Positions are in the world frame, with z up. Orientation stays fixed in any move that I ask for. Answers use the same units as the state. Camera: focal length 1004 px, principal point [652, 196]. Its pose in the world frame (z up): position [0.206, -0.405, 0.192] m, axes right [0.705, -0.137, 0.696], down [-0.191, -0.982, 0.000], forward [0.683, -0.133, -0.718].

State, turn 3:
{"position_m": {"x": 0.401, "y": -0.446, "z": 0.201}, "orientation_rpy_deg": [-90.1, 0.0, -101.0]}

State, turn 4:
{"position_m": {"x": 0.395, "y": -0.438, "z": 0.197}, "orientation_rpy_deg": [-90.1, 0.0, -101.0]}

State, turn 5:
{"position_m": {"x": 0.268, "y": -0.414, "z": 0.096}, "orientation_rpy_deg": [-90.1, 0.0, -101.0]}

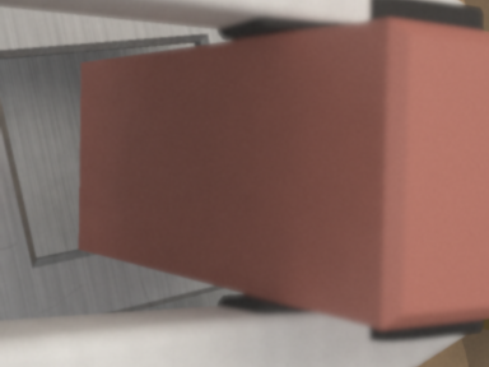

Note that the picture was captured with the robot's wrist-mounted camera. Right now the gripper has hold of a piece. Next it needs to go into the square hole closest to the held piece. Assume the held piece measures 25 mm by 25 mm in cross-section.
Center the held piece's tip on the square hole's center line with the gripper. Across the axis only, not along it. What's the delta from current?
{"x": -0.003, "y": 0.003, "z": 0.000}
